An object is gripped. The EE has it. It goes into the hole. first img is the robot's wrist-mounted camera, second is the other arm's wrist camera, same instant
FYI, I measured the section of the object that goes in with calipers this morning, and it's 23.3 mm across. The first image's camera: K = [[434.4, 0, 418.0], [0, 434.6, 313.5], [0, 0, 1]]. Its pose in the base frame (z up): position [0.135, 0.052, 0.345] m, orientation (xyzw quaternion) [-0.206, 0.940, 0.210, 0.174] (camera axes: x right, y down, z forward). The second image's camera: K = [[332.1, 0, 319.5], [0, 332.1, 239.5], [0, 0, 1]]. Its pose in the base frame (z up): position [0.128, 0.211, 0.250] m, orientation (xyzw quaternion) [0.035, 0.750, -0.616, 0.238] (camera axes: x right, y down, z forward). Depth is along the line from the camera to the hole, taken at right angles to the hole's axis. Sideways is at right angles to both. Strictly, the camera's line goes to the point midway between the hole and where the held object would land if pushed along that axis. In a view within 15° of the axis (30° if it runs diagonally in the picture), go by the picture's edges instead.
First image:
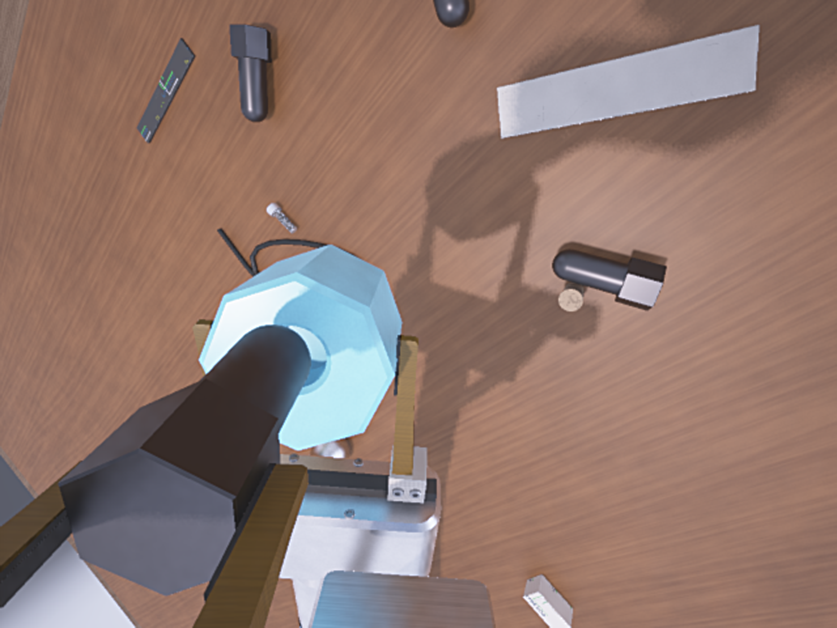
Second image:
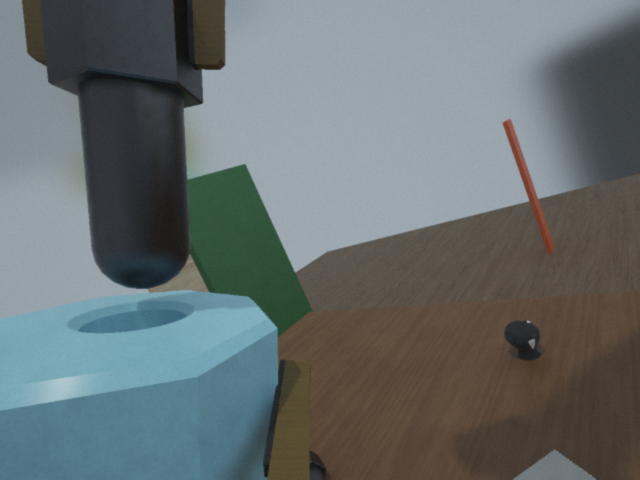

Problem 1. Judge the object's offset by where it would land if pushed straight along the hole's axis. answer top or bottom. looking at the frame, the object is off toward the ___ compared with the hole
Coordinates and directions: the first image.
top
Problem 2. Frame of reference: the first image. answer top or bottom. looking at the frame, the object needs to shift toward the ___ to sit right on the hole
bottom
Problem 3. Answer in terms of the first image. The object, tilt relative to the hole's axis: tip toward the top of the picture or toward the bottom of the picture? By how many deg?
up, 3.2°
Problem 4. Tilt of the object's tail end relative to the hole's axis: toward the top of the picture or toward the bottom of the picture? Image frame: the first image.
down
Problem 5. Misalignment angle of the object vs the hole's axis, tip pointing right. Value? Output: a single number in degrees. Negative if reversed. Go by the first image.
0.5
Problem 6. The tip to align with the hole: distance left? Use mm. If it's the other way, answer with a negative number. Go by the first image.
0
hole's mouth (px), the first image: (291, 360)
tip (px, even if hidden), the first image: (283, 346)
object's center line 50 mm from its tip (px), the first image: (213, 444)
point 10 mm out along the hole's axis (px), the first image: (282, 373)
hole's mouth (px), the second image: (136, 314)
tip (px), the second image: (146, 286)
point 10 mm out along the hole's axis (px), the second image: (134, 274)
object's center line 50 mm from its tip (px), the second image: (133, 94)
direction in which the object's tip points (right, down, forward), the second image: [0.00, 0.99, 0.12]
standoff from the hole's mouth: 5 mm
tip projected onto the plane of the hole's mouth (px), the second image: (147, 306)
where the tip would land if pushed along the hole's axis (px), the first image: (288, 339)
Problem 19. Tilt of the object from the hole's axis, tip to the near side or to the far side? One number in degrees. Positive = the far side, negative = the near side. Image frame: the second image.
2.7
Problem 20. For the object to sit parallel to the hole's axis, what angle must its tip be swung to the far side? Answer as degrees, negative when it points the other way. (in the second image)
-2.7
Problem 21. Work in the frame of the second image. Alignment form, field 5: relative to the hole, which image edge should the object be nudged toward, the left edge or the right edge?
Left edge
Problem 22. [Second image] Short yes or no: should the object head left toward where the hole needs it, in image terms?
Yes
